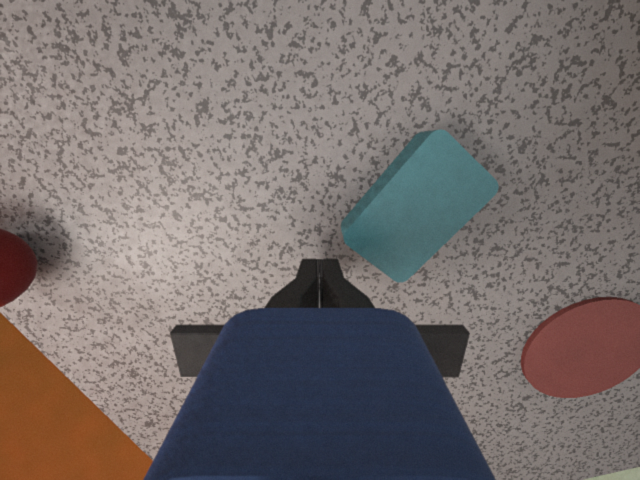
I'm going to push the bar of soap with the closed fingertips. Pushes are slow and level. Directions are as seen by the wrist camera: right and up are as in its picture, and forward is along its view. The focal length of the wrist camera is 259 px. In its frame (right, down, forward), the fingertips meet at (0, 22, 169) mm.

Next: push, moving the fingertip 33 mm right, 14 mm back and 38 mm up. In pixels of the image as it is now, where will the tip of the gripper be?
(374, 211)

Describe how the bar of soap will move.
It slides, and turns clockwise by about 20° (seen from above).
